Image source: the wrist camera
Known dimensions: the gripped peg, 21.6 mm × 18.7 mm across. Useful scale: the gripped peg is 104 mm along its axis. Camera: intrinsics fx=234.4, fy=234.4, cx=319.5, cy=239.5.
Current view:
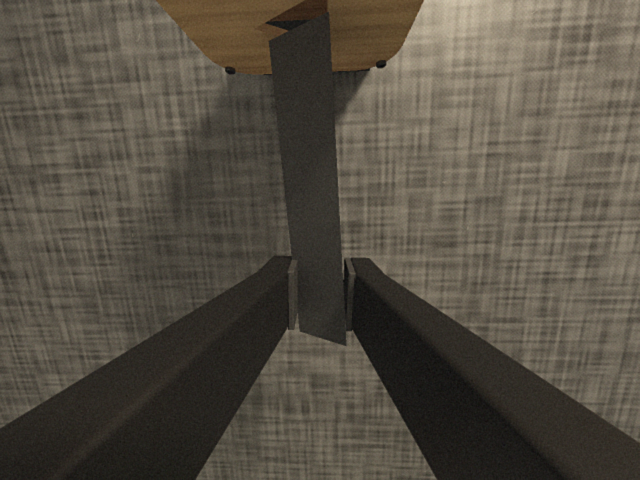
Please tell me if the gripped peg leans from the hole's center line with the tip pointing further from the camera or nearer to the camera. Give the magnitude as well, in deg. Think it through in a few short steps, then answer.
If it were straight, the gripped peg would be seen about 60° from end-on
It's seen about 63° from end-on
Its rear end leans 63 - 60 = 3° further from the camera, so its tip points nearer to the camera
So: nearer, 3°

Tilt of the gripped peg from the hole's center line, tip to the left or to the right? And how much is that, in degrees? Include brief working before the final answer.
Tip at (308, 37)
50 mm back along its center line: (319, 198)
If it were straight, that would be at (311, 199)
The difference has a component of 8.5 px to the right
At about 2.79 px/mm, that's 8.5 / 2.79 = 3.0 mm
Its rear end leans asin(3.0 / 50) = 3° that way, so its tip points to the left
So: left, 3°

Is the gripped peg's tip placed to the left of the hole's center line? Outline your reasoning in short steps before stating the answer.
Tip at (308, 37), hole at (302, 26)
Gap along the axis ≈ 2.7 mm
Pushed straight in, it lands at (307, 27)
Its miss has a component of 4.9 px to the right
Scale that way ≈ 3.23 px/mm
Offset = 4.9 / 3.23 = 1.5 mm
So: no
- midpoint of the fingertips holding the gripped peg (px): (320, 282)
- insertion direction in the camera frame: [-0.01, -0.98, -0.19]
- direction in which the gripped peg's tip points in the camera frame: [-0.07, -0.97, -0.24]
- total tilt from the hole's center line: 5°
